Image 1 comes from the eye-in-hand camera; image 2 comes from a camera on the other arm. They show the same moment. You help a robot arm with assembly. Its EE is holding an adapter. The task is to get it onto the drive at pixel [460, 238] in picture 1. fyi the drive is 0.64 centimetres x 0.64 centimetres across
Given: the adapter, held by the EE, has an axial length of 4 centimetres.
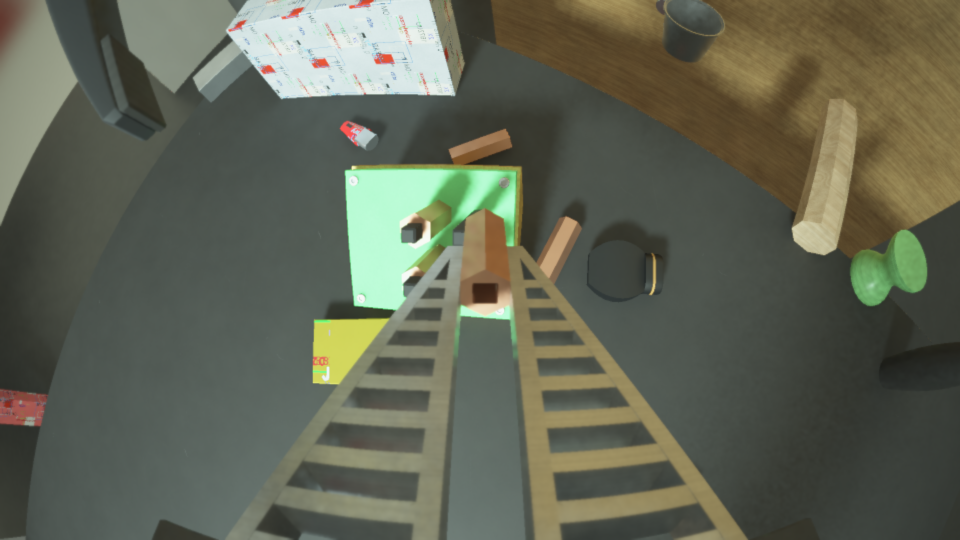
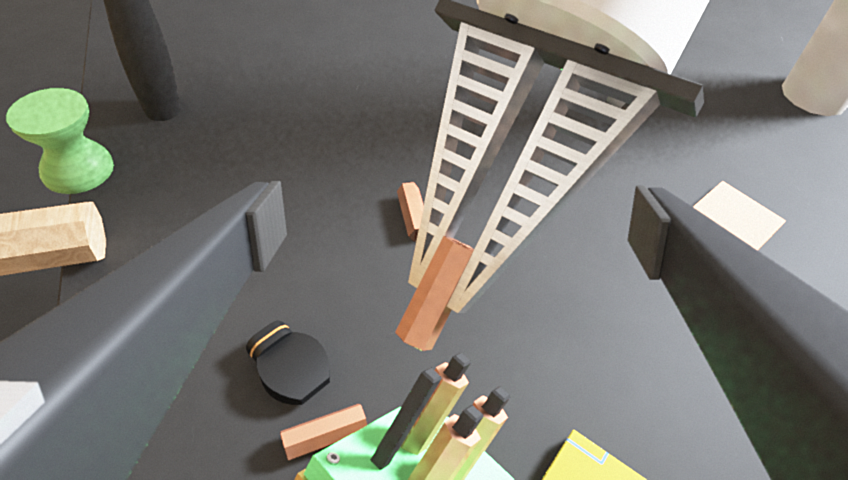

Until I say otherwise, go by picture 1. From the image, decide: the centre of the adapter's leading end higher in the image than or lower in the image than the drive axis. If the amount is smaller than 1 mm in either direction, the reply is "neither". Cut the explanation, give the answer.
higher
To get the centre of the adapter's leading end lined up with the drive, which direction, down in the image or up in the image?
down
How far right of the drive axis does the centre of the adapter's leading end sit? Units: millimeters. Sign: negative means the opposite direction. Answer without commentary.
10.7
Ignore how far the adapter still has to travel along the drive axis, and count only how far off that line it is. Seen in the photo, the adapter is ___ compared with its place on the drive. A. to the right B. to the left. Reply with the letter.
A
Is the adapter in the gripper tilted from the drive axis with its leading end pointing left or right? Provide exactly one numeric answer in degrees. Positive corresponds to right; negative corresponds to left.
-8
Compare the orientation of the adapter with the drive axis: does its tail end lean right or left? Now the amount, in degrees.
8 degrees right
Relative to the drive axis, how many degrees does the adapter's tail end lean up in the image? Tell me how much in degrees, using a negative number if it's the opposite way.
-13
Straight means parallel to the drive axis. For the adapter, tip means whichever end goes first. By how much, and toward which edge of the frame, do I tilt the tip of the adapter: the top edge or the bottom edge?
13° toward the bottom edge
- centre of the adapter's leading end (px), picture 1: [484, 227]
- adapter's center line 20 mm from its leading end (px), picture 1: [485, 256]
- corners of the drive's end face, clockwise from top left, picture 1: [453, 231], [467, 232], [466, 245], [453, 245]
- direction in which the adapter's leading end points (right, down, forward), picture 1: [0.00, -0.52, 0.85]
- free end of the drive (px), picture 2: [432, 373]
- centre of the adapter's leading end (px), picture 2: [413, 341]
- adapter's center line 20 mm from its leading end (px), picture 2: [437, 293]
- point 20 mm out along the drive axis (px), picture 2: [457, 332]
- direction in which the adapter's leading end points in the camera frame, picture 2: [-0.44, 0.89, 0.10]
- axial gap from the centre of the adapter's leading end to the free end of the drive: 9.1 mm
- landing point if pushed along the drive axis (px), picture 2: [402, 360]
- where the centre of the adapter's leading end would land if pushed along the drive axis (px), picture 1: [488, 222]
